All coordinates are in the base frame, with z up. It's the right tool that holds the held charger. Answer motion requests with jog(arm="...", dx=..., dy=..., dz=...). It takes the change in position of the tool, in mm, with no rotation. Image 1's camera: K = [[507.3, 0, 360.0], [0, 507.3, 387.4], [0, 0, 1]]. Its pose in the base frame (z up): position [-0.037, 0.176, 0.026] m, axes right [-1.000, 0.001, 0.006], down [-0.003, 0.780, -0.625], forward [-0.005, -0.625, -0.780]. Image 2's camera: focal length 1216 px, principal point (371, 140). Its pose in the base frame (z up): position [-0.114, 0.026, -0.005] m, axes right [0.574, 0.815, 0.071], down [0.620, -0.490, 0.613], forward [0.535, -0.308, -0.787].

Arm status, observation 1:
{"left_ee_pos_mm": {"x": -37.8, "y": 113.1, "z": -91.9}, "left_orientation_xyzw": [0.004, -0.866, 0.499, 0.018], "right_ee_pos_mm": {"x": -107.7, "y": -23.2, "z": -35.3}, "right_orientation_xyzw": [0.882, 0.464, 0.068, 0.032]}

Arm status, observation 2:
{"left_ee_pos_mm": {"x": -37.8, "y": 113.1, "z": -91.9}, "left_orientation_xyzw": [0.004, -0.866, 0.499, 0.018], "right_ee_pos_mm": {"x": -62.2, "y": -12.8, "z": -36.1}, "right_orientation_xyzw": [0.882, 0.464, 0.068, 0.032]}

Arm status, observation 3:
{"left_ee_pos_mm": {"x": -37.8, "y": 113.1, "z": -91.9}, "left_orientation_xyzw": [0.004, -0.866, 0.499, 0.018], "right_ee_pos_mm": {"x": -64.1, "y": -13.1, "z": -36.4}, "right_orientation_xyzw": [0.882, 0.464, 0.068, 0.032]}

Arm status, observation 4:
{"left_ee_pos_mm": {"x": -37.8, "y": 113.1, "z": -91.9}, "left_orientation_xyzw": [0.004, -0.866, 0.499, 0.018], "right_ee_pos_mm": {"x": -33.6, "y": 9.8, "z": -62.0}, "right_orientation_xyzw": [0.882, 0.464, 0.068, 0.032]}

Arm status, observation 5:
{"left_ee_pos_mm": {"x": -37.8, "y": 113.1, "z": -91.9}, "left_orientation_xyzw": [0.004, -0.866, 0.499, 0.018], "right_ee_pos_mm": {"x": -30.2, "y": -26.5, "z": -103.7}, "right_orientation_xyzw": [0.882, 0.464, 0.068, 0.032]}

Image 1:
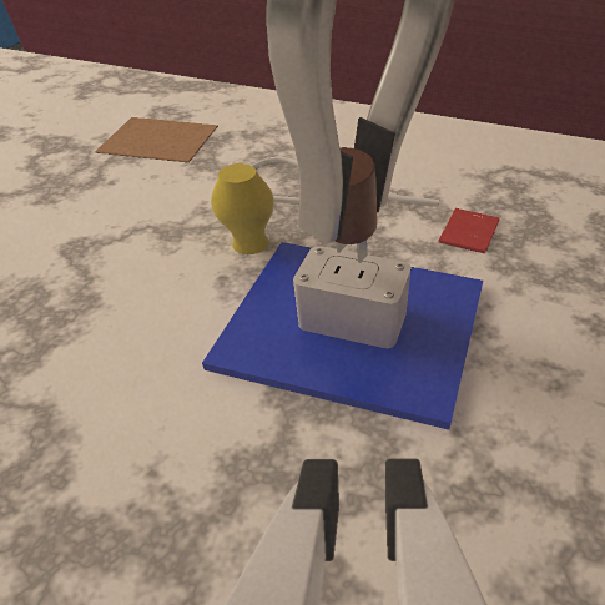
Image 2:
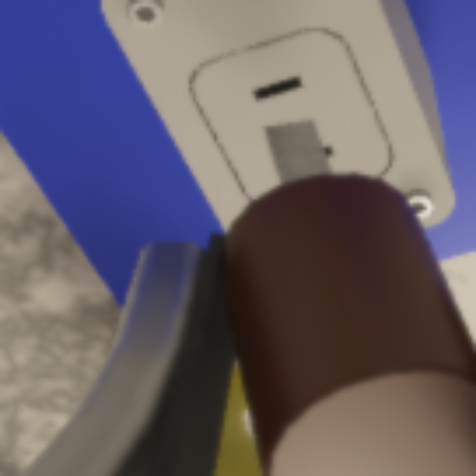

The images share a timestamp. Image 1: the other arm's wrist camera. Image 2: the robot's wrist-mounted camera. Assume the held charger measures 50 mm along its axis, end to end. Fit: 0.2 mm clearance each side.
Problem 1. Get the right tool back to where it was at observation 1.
jog(arm="right", dx=-77.5, dy=3.3, dz=68.4)
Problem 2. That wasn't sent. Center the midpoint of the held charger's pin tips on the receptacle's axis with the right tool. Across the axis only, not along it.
jog(arm="right", dx=1.6, dy=-0.5, dz=0.0)
